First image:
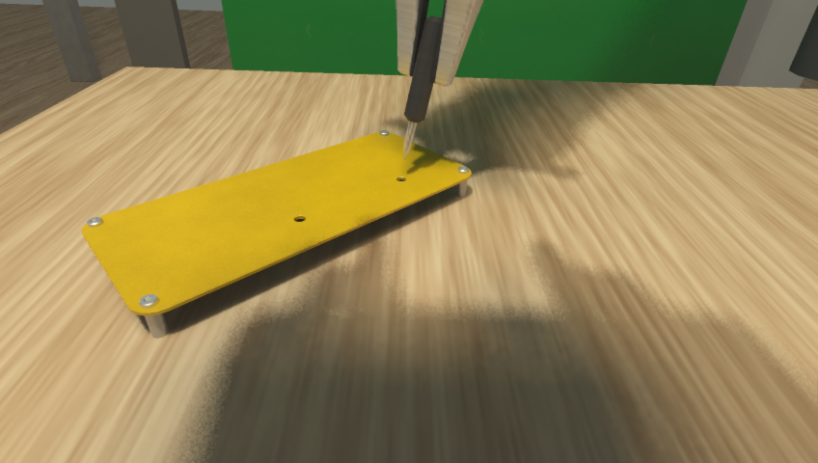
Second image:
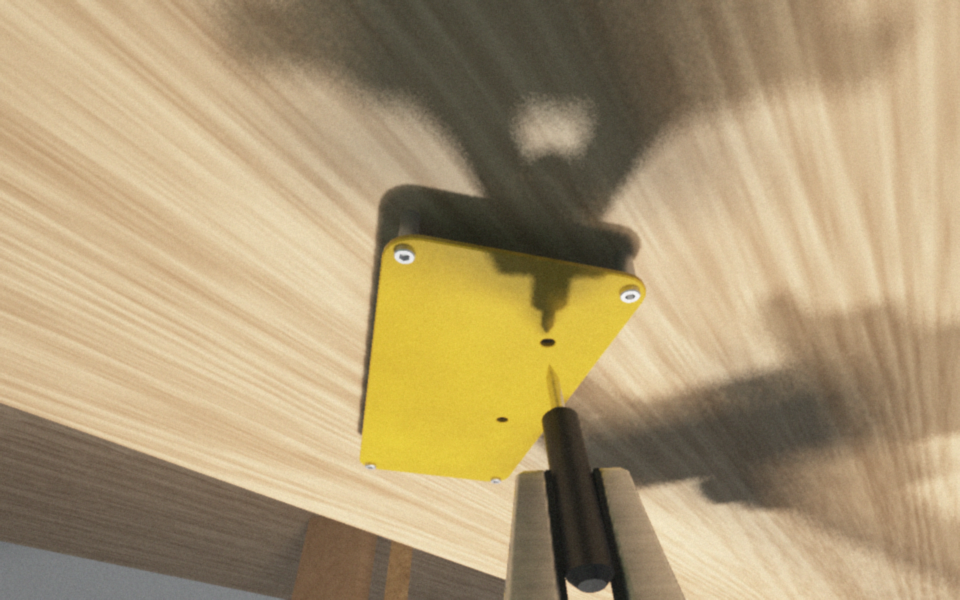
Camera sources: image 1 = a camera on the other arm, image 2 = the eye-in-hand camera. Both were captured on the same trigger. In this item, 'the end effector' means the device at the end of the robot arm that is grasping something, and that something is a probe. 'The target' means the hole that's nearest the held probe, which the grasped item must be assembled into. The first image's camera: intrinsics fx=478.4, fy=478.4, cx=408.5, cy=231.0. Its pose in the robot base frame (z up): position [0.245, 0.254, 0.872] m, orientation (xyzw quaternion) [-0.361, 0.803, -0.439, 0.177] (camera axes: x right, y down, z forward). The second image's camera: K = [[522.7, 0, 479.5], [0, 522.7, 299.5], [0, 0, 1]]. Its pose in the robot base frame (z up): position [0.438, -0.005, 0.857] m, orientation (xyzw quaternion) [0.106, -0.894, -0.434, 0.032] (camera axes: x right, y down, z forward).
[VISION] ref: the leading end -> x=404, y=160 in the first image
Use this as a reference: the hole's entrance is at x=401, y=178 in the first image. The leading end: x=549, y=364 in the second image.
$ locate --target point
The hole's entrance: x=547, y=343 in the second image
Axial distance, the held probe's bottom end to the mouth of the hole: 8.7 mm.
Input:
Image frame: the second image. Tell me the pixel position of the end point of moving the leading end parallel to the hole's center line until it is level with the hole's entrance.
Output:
x=548, y=339
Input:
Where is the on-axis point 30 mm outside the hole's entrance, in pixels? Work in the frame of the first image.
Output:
x=403, y=116
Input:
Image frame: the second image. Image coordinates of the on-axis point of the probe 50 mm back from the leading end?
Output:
x=581, y=529
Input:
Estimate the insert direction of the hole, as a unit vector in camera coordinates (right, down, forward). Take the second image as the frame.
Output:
[0.03, -0.78, 0.62]
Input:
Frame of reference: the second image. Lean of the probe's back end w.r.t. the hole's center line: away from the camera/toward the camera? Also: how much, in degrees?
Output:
toward, 15 degrees
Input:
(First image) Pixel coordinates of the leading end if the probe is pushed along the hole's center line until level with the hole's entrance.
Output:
x=403, y=177
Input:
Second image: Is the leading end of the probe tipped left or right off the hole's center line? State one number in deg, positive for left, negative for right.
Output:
5
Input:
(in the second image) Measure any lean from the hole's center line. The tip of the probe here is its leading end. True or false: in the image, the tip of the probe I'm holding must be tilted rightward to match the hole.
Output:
True
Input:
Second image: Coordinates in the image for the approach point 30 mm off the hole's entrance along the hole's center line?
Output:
x=552, y=437
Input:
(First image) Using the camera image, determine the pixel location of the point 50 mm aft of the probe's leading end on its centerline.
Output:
x=430, y=46
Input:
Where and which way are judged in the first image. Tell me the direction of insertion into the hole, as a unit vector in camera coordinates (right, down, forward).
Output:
[-0.03, 0.83, 0.55]
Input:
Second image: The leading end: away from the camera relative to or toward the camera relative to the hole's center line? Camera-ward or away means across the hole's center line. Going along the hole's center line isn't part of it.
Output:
toward
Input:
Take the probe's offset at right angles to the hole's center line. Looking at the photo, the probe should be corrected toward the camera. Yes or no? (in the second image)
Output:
No
